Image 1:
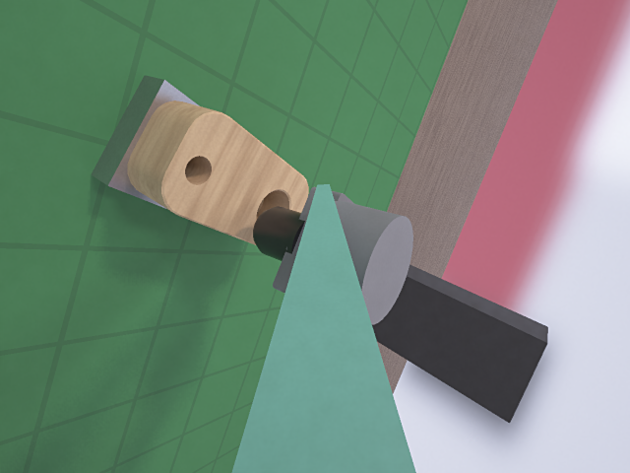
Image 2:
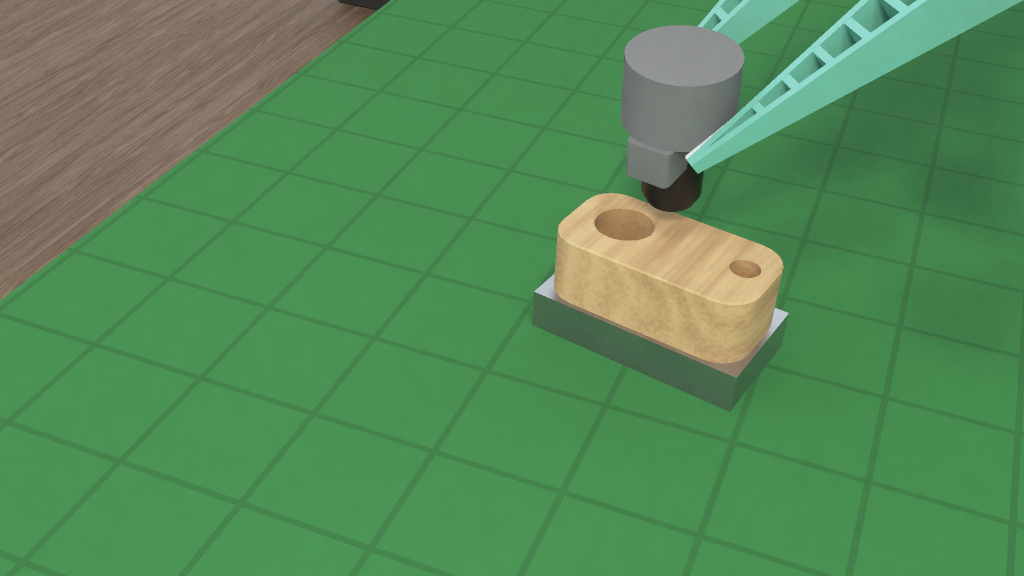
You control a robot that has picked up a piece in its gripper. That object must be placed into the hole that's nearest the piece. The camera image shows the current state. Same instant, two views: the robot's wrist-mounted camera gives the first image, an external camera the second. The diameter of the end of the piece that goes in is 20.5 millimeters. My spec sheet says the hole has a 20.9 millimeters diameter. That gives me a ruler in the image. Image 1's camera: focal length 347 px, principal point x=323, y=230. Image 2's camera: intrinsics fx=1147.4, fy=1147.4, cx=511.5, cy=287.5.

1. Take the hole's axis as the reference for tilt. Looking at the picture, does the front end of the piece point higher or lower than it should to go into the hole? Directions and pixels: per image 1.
lower
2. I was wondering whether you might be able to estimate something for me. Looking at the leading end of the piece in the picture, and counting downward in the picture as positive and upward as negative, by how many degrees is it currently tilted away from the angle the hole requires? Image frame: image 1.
+6.3°
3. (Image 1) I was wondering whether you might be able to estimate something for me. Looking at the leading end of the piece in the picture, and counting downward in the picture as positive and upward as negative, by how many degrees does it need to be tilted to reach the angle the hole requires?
-6.3°
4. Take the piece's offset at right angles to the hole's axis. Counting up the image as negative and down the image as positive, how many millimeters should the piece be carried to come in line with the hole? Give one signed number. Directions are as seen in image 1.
-7.7 mm
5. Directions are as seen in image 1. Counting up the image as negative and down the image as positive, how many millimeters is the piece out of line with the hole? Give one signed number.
+7.7 mm
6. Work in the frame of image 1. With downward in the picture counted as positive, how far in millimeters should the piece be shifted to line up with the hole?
-7.7 mm
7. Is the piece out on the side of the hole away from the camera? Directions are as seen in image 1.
No
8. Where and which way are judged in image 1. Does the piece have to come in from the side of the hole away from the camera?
No
